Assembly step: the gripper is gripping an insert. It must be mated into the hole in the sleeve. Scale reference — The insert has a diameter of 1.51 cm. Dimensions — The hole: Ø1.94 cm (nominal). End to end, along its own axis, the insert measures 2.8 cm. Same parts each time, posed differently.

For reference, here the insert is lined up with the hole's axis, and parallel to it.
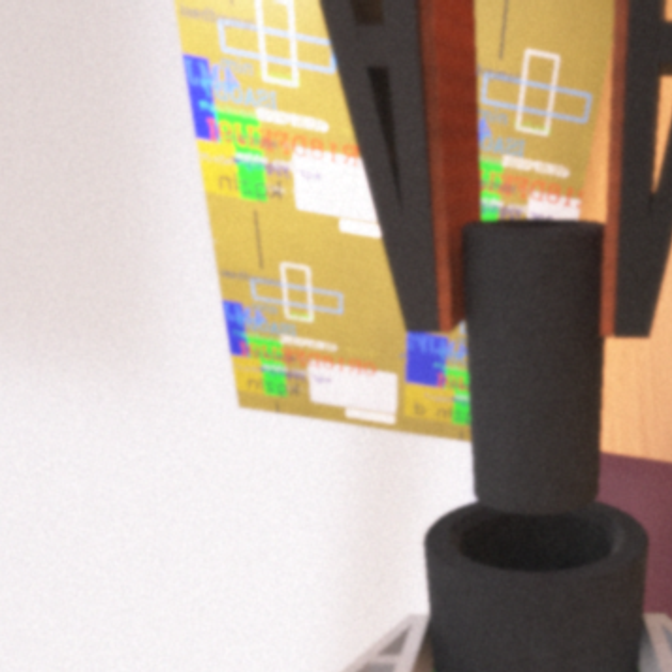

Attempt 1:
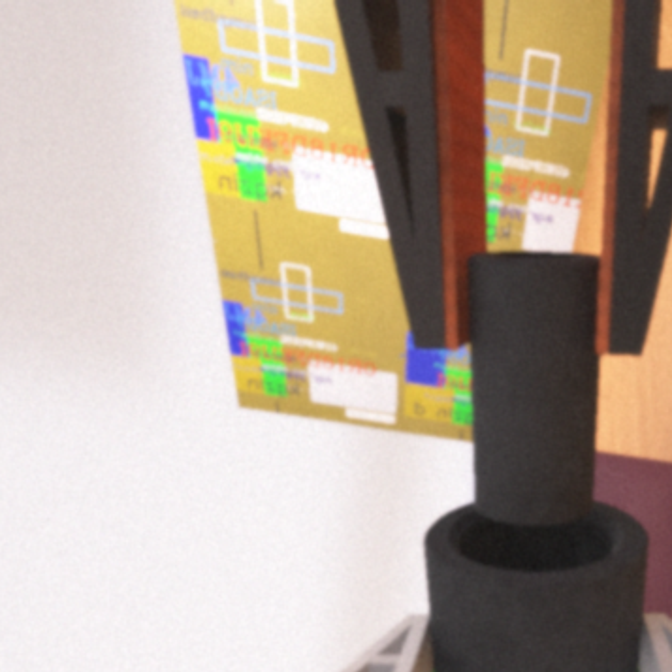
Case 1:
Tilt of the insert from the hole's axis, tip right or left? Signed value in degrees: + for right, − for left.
-1
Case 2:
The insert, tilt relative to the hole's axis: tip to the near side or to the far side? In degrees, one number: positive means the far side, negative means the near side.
-2
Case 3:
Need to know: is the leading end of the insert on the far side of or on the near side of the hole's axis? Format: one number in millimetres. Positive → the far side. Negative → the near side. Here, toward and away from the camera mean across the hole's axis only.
4
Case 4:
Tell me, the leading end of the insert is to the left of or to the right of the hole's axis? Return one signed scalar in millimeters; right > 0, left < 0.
0
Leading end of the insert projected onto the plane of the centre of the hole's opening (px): [533, 519]

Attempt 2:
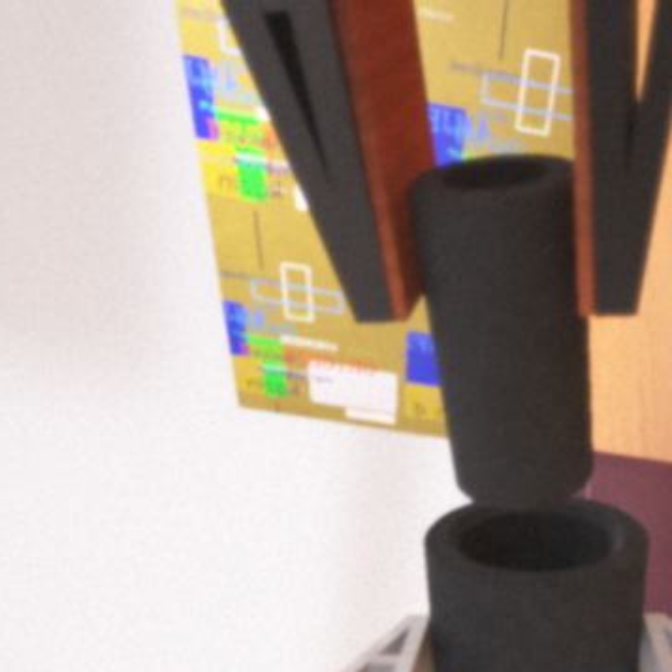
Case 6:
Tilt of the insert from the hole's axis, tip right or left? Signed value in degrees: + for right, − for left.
4
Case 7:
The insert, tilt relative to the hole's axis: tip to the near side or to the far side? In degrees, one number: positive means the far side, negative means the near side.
11
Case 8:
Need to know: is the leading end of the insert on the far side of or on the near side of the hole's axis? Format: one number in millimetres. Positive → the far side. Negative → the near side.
-8
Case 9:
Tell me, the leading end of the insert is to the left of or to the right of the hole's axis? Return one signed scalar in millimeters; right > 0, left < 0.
-1
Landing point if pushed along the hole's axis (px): [524, 561]

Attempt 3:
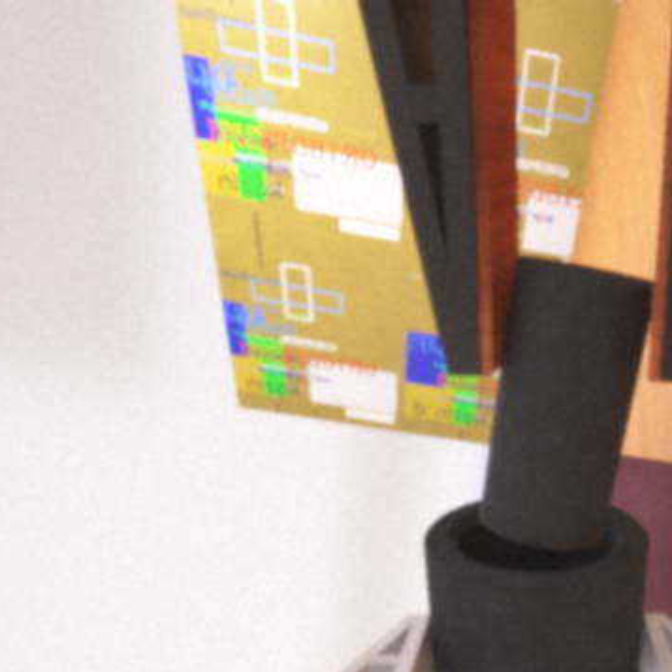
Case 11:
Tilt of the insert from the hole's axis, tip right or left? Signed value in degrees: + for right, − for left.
-10
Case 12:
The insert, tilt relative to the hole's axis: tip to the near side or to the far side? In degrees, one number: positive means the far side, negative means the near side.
-4
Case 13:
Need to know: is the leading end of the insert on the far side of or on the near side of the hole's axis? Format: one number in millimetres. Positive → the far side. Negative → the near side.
-2
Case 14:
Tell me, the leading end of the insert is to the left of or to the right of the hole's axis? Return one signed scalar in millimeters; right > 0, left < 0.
1
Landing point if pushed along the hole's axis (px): [541, 539]

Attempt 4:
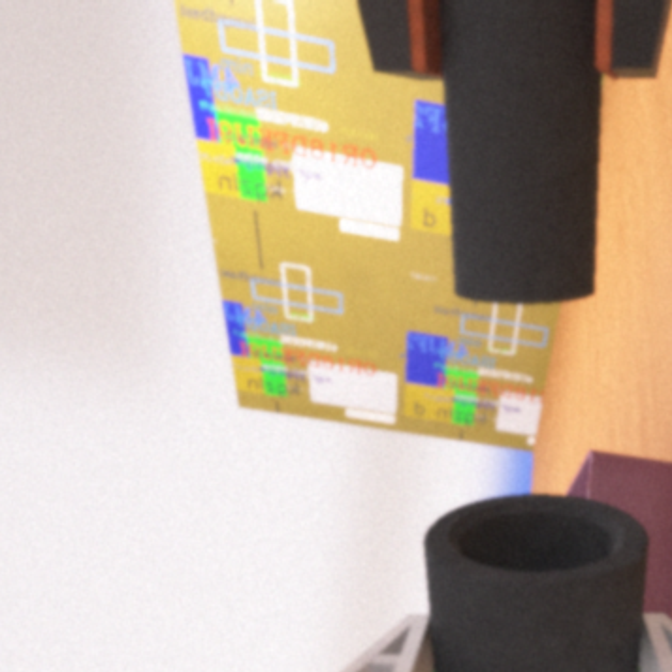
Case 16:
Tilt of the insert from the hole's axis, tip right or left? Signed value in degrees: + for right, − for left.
0
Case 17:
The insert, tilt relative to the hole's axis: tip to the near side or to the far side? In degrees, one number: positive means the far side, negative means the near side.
1
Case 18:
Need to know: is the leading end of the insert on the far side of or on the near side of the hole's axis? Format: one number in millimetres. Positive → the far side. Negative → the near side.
2
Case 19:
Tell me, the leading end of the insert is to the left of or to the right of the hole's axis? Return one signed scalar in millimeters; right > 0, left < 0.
-1
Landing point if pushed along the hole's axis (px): [526, 526]

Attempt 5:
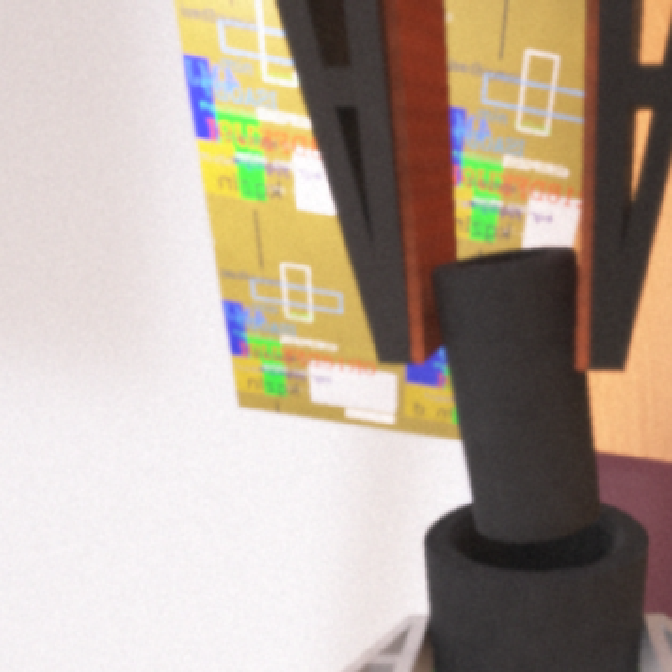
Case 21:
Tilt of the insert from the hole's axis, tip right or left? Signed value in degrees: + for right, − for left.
7
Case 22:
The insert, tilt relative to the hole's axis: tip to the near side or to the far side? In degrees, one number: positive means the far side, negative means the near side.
-1
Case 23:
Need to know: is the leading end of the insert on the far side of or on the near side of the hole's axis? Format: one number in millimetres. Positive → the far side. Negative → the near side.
-1
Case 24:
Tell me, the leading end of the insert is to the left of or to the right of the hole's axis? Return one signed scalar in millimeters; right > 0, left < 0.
0
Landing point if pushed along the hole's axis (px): [538, 537]

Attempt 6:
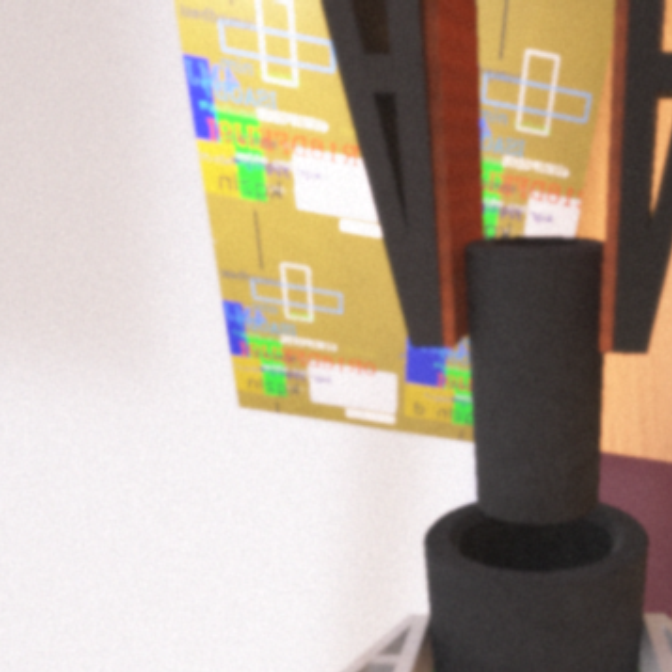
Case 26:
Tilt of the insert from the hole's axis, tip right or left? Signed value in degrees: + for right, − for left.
0
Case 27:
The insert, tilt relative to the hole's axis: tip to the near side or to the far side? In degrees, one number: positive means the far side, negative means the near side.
0
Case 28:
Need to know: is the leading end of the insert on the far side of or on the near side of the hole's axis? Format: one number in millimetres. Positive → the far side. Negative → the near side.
2
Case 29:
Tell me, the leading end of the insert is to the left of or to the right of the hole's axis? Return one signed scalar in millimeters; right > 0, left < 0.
0
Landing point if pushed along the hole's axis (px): [537, 527]
